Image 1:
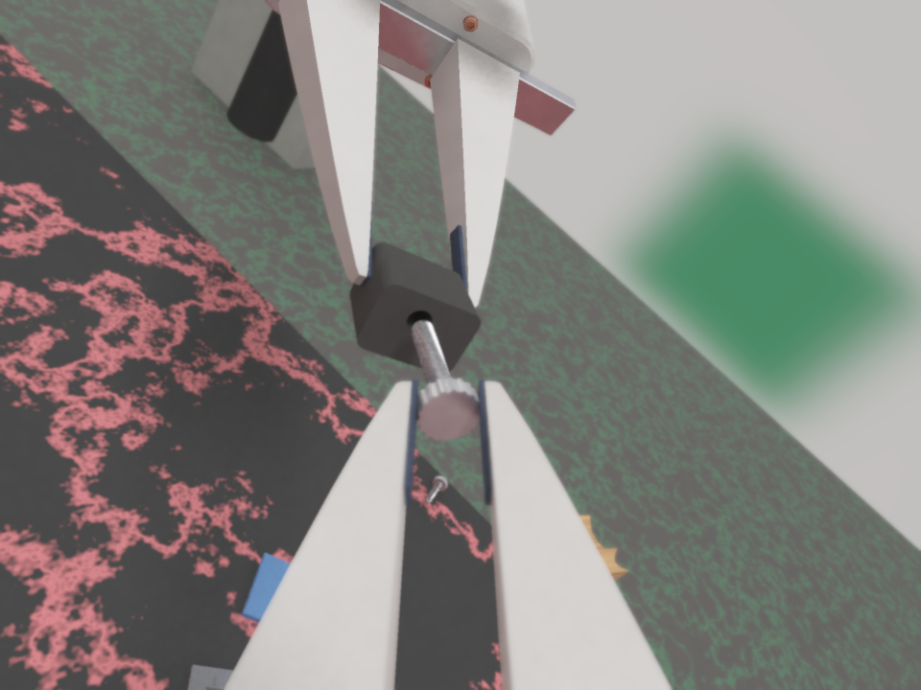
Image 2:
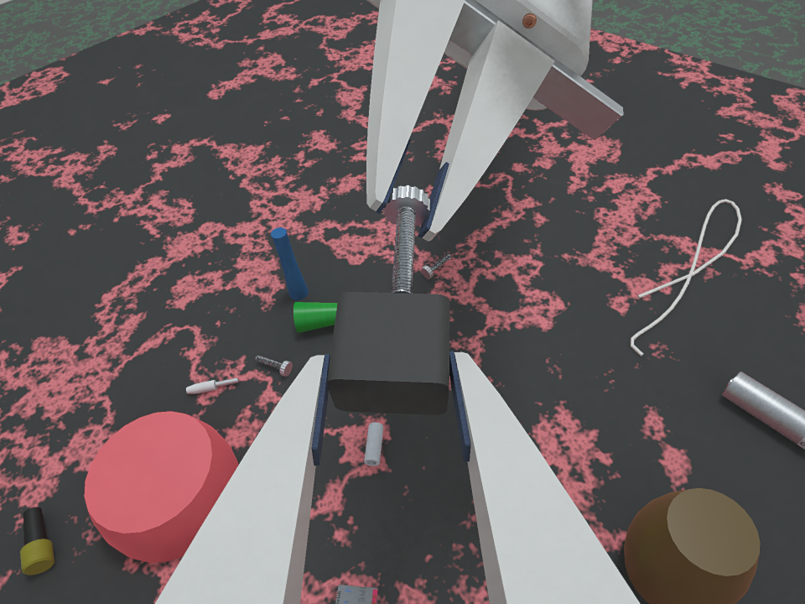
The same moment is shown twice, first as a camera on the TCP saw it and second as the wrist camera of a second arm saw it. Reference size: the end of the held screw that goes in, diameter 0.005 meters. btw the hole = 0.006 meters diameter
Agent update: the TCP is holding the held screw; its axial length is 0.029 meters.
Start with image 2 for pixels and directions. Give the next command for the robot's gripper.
It's lined up and straight, so push it straight in.
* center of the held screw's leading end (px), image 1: (422, 329)
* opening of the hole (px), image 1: (419, 321)
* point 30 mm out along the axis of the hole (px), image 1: (447, 407)
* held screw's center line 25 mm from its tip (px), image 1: (445, 400)
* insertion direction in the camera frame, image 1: [-0.21, -0.56, 0.80]
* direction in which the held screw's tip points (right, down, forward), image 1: [-0.21, -0.56, 0.80]
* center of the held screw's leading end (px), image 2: (401, 296)
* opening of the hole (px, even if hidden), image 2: (400, 308)
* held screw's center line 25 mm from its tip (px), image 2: (406, 214)
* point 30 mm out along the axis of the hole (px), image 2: (406, 209)
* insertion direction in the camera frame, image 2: [-0.06, 0.85, -0.53]
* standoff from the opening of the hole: 3.3 mm
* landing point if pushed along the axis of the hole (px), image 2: (400, 308)
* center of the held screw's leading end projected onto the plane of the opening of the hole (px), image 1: (419, 321)
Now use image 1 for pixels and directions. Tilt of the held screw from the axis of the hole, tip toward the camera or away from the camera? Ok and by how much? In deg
0.0°
